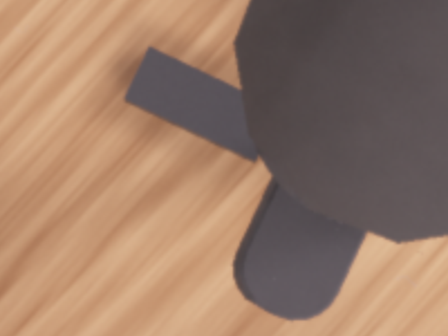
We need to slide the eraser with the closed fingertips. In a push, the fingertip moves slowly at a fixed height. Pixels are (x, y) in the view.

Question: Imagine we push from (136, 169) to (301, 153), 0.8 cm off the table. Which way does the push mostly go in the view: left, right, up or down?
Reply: right

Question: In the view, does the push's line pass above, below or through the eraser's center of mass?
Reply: Below it

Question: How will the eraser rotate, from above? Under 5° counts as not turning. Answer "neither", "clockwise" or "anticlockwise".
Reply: anticlockwise
